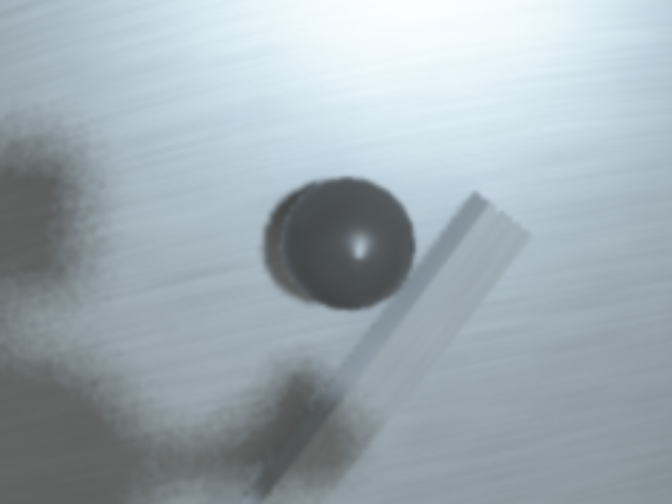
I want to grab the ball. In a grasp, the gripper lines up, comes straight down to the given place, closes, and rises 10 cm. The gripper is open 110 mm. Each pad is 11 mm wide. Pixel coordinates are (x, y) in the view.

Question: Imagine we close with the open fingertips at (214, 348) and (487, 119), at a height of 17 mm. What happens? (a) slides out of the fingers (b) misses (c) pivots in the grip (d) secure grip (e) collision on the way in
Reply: d
